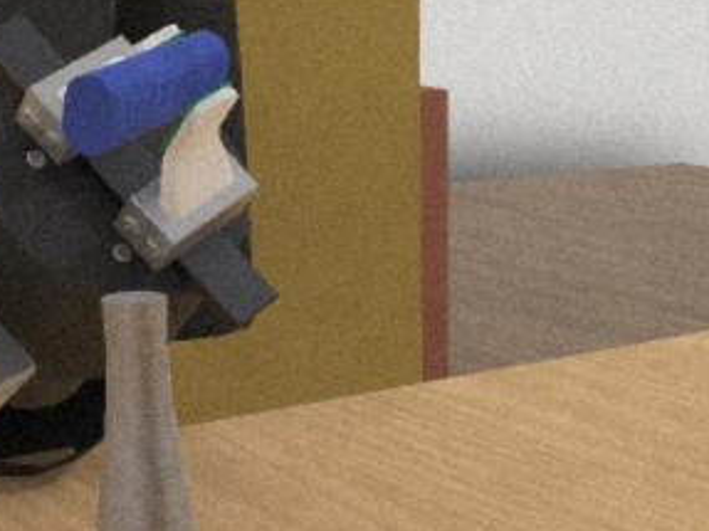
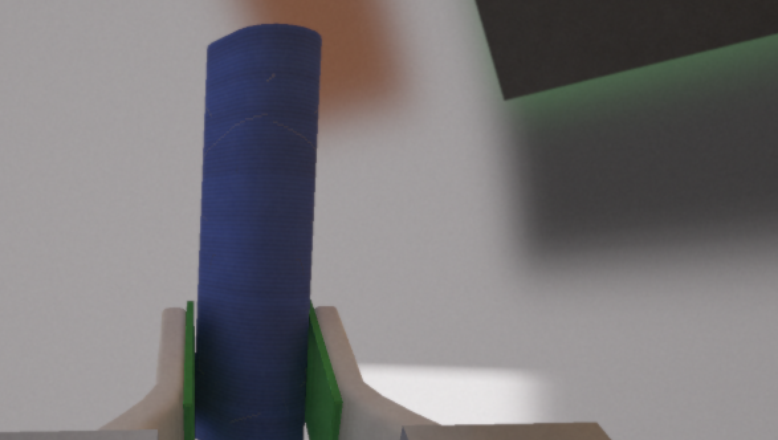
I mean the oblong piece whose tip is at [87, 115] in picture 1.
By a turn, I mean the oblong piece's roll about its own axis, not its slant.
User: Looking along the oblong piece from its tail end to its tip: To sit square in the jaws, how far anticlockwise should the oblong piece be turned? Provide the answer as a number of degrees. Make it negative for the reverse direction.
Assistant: 30
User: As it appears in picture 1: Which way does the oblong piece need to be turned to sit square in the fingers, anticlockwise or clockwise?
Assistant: clockwise
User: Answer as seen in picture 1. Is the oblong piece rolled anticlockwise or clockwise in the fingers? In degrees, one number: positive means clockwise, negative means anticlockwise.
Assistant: -30
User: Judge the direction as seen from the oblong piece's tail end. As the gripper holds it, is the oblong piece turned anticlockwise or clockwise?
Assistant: clockwise
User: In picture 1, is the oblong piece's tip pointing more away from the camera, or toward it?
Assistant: toward
